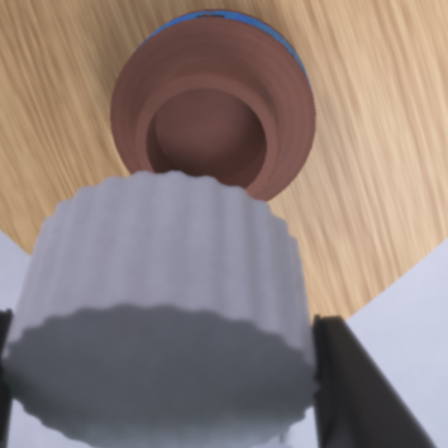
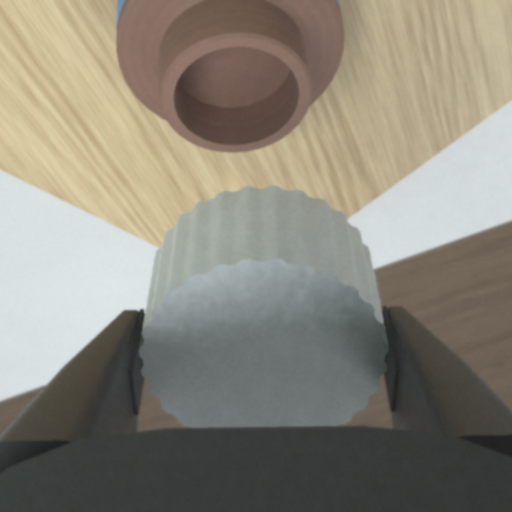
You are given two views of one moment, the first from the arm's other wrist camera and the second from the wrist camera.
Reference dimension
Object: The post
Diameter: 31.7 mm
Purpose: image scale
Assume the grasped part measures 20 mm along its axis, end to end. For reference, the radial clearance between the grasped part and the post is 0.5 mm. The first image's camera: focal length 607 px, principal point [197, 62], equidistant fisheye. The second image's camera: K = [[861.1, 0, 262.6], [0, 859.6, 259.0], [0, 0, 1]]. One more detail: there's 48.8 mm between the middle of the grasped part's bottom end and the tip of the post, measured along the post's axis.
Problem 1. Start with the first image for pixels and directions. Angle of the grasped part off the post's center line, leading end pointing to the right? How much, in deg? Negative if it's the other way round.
-8
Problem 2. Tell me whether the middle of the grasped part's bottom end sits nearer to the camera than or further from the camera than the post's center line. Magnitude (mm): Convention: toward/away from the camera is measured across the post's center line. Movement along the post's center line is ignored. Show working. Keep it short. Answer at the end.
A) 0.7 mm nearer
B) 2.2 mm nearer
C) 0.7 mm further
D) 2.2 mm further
The first image: leading end at [167, 273], post at [205, 146]
The second image: leading end at [262, 281], post at [236, 98]
Let g be the gap along the axis, d the offset away from the first image's camera, and s the offset to the right in the first image
s ≈ -0.9 mm
In the first image it looks 18.7 mm out along the axis: 0.37 g + 0.93 d + 0.01 s = 18.7
In the second image it looks 30.9 mm out along the axis: 0.64 g - 0.73 d - 0.22 s = 30.9
Solving: g = 48.8 mm, d = 0.7 mm
=> C
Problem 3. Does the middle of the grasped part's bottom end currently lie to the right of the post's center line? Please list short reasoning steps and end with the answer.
Leading end at [167, 273], post at [205, 146]
Gap along the axis ≈ 48.8 mm
Pushed straight on, it lands at [200, 149]
Its miss has a component of 4.3 px to the left
Scale that way ≈ 4.69 px/mm
Offset = 4.3 / 4.69 = 0.9 mm
=> no
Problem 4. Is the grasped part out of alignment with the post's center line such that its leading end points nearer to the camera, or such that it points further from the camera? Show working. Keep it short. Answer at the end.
Leading end at [167, 273]
20 mm back along its center line: [158, 395]
If it were straight, that would be at [141, 365]
The difference has a component of 29.6 px further from the camera
At about 5.96 px/mm, that's 29.6 / 5.96 = 5.0 mm
Its back end leans asin(5.0 / 20) = 14° that way, so its leading end points nearer to the camera
=> nearer
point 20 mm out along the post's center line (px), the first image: [196, 185]
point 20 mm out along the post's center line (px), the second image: [243, 166]
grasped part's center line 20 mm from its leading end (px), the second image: [263, 358]
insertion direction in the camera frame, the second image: [-0.09, -0.77, 0.63]
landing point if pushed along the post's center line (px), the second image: [242, 95]
